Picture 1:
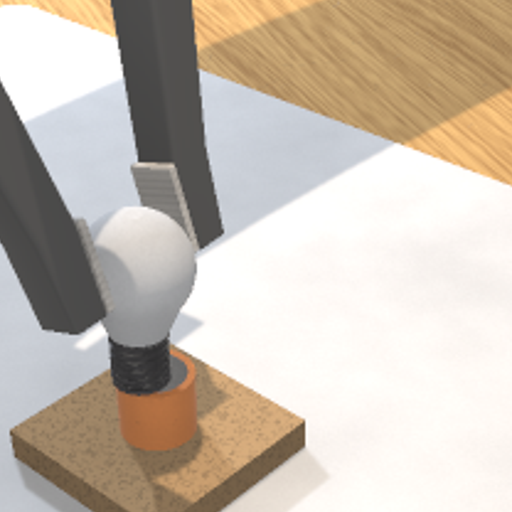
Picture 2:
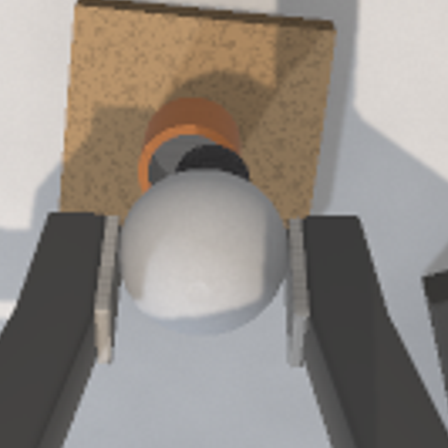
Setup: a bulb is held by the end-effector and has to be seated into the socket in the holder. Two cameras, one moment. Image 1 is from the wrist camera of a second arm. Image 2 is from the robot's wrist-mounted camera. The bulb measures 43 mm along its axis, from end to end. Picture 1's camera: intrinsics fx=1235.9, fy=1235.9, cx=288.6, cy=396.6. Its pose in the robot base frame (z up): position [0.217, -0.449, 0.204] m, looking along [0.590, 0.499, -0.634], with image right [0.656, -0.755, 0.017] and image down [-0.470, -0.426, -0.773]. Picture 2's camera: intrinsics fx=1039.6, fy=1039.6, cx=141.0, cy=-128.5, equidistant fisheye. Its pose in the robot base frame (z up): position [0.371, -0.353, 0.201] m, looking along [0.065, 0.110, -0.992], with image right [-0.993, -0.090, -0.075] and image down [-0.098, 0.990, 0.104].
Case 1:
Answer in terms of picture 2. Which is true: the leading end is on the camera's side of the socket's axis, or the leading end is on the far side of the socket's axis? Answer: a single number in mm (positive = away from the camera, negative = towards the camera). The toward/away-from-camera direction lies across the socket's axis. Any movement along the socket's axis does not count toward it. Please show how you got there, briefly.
Picture 2: leading end at (212, 178), socket at (189, 173)
Picture 1: leading end at (140, 378), socket at (155, 372)
Let g be the gap along the axis, d the offset away from picture 2's camera, and s the offset to the right in picture 2
s ≈ 4.2 mm
In picture 2 it looks 0.6 mm out along the axis: 0.38 g + 0.92 d - 0.03 s = 0.6
In picture 1 it looks -1.3 mm out along the axis: 0.79 g + 0.43 d - 0.44 s = -1.3
Solving: g = 0.3 mm, d = 0.6 mm
Answer: 0.6
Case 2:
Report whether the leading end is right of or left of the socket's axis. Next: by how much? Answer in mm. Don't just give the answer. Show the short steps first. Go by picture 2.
Leading end at (212, 178), socket at (189, 173)
Gap along the axis ≈ 0.4 mm
Pushed straight in, it lands at (212, 177)
Its miss has a component of 23.2 px right
Scale that way ≈ 5.52 px/mm
Offset = 23.2 / 5.52 = 4.2 mm
Answer: 4.2 mm right
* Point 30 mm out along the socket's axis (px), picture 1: (148, 264)
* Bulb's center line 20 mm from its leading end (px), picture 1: (137, 306)
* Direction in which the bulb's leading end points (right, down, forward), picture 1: [-0.04, 0.79, 0.61]
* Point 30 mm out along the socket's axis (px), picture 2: (183, 246)
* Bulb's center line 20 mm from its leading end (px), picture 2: (206, 224)
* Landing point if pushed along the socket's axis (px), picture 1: (141, 380)
